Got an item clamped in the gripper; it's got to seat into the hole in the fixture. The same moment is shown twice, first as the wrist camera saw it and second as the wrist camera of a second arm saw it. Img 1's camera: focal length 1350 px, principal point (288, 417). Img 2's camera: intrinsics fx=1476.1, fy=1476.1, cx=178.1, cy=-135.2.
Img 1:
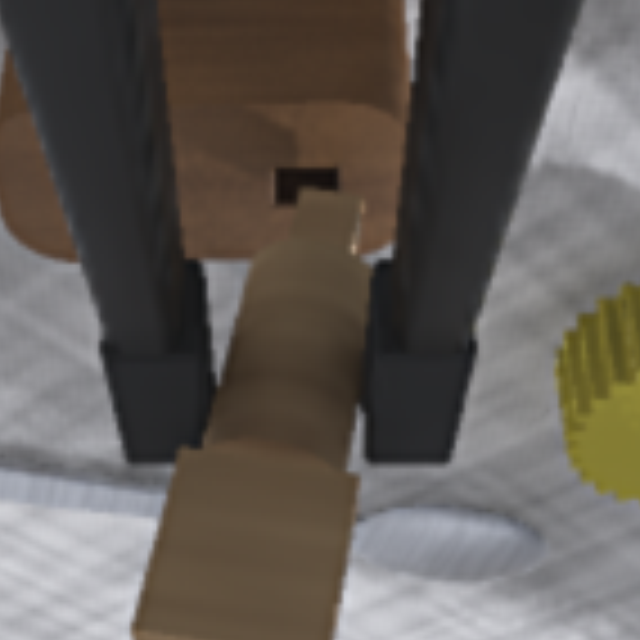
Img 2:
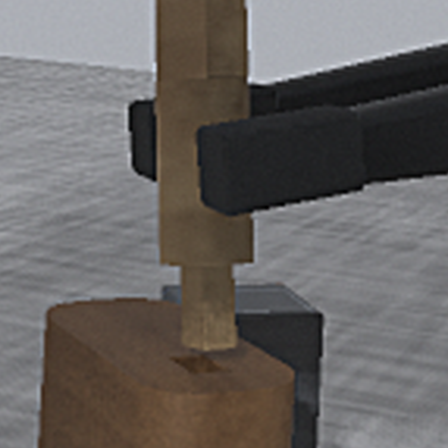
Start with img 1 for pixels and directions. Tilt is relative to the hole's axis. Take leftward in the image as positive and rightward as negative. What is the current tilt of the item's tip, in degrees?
-10°

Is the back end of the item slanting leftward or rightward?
It slants leftward.

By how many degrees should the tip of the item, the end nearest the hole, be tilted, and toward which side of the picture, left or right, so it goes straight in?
10° to the left

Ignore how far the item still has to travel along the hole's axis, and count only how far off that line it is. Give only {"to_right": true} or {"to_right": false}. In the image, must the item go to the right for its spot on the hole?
{"to_right": false}

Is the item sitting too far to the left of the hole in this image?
No

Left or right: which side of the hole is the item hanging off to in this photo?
right
